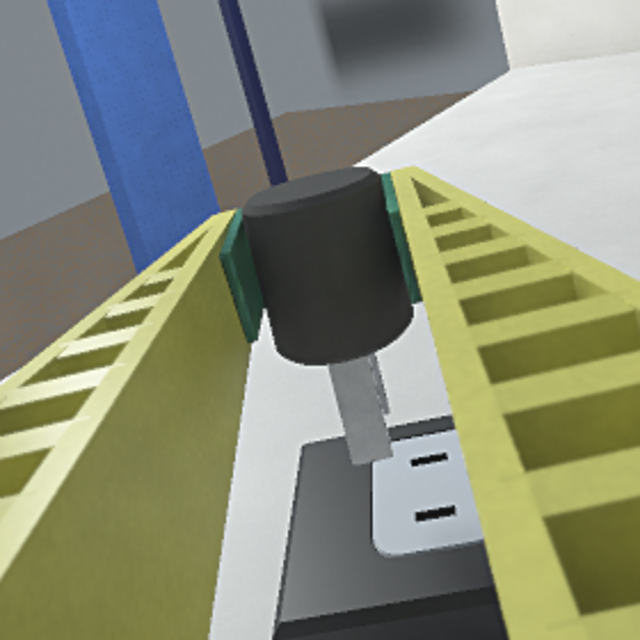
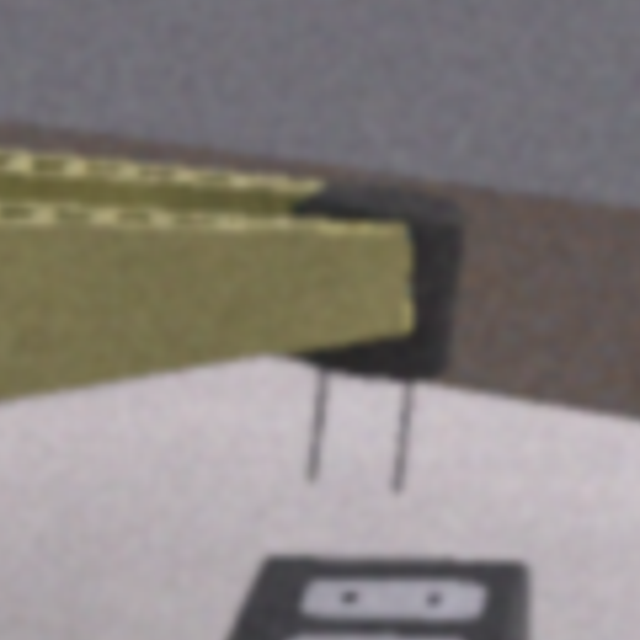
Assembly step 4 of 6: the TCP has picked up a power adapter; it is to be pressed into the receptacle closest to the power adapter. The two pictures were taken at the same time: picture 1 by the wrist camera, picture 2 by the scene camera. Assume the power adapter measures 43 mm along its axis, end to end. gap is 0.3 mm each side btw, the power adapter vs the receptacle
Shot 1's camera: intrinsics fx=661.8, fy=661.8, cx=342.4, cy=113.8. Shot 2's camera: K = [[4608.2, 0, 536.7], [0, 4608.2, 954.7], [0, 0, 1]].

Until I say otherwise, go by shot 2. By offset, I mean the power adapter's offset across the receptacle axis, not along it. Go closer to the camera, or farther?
Closer.
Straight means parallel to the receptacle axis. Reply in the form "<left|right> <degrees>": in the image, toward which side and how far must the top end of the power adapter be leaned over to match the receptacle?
left 7
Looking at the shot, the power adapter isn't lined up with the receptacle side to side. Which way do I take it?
Right
